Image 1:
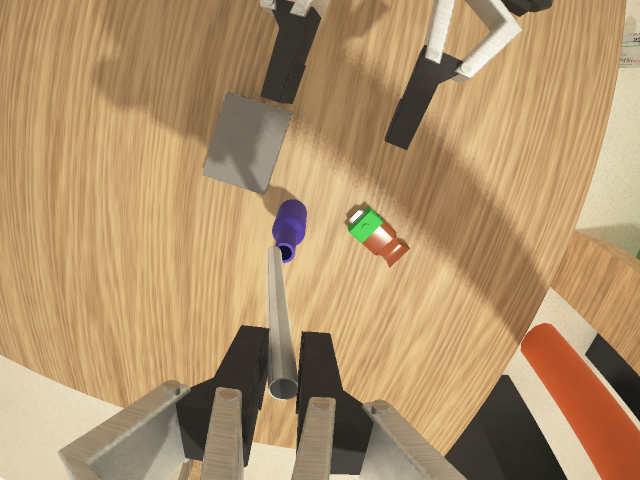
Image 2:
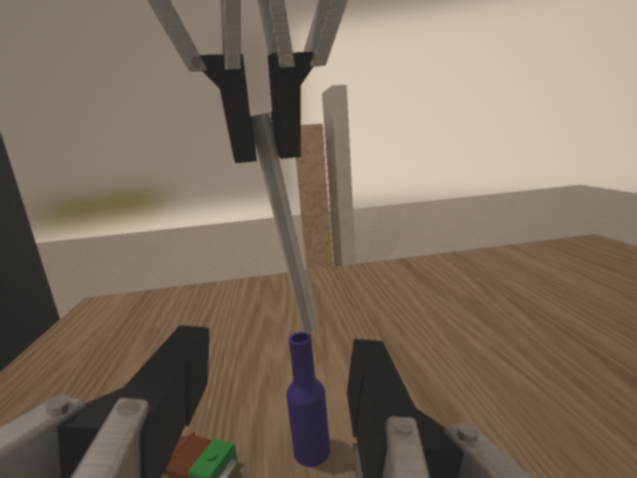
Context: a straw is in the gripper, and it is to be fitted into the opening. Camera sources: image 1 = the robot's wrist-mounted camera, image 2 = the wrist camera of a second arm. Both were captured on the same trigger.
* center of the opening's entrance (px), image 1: [283, 252]
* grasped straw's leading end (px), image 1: [273, 253]
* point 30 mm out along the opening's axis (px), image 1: [279, 272]
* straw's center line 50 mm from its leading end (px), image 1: [275, 285]
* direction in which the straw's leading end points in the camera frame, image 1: [-0.15, -0.31, 0.94]
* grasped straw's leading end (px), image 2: [309, 326]
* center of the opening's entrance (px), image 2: [299, 337]
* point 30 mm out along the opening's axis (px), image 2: [295, 295]
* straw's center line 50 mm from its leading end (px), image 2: [292, 257]
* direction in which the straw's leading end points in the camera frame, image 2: [0.18, 0.91, 0.38]
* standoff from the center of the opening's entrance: 8.3 mm
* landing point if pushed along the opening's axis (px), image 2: [310, 338]
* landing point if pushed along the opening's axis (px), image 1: [274, 248]
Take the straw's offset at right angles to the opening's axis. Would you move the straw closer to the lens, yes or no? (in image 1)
No
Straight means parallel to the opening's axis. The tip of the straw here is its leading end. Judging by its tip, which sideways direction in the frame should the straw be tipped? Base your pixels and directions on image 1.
Right
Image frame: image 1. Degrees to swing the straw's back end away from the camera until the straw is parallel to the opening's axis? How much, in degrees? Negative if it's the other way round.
5
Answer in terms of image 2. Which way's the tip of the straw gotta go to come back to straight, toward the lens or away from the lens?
Toward
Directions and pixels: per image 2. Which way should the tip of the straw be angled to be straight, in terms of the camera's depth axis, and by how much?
Toward the camera, 6°
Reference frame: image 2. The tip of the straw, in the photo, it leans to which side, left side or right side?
right
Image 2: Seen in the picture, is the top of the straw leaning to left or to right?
left
